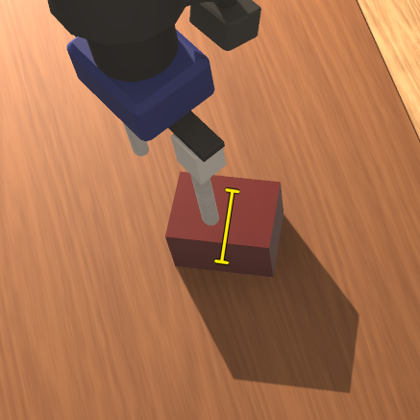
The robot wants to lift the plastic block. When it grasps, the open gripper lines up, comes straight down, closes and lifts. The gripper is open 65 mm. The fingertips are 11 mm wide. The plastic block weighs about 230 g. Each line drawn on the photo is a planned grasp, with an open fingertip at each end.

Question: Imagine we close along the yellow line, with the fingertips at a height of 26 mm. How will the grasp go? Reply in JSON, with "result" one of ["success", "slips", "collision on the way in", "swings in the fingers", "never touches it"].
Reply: {"result": "success"}
